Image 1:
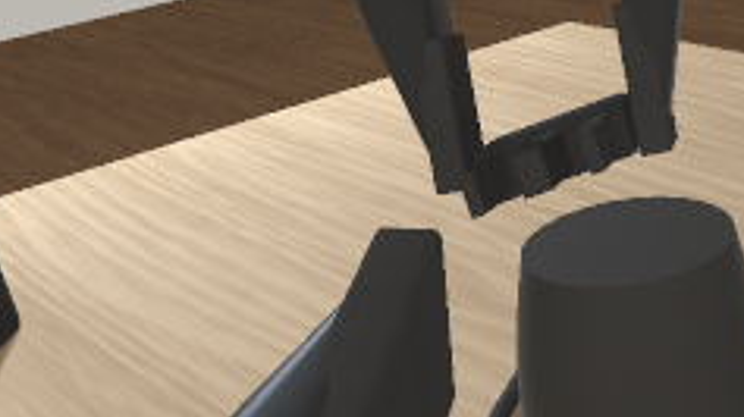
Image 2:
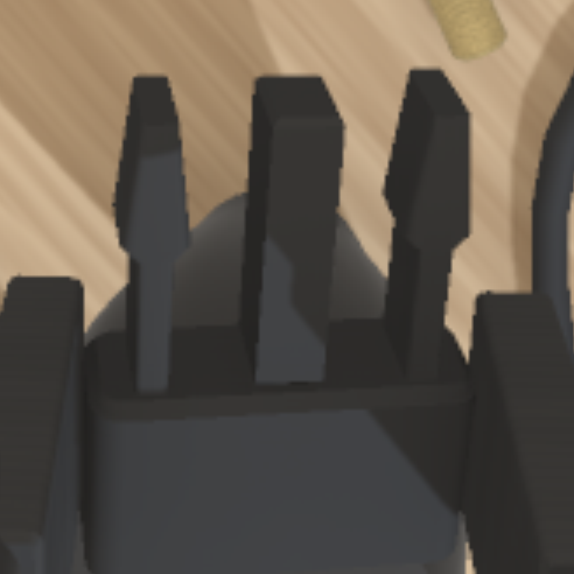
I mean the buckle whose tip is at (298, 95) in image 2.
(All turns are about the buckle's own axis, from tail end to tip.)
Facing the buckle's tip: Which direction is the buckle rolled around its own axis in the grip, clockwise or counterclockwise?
counterclockwise
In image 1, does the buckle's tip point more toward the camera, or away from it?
toward
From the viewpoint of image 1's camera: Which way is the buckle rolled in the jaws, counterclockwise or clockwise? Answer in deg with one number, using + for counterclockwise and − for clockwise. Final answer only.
9
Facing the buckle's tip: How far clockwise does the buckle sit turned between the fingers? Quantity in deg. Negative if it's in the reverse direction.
-9
